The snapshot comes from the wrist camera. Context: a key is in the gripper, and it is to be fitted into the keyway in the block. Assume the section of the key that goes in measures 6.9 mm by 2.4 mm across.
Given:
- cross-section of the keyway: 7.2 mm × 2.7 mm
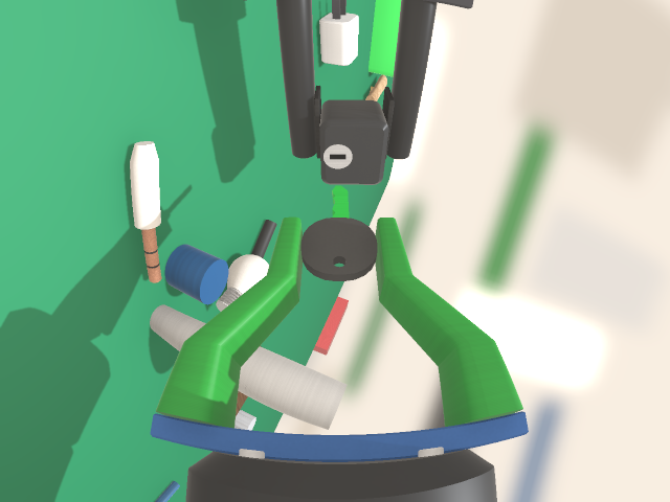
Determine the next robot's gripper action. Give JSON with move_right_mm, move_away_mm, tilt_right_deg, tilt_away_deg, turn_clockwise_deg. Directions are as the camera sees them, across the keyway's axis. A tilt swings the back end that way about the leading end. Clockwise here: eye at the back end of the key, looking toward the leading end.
{"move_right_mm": 0.0, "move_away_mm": 0.0, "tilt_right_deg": 0, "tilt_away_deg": 0, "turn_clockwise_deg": 0}
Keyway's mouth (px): [337, 156]
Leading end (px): [338, 188]
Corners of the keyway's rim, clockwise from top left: [329, 154], [346, 154], [346, 159], [329, 159]
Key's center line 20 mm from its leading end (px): [338, 224]
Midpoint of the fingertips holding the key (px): [339, 234]
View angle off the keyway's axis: 31 deg
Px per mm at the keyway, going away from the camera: 1.9
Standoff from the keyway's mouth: 23.1 mm
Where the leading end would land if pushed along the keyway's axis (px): [337, 156]
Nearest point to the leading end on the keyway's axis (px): [338, 188]
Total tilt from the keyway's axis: 0 deg
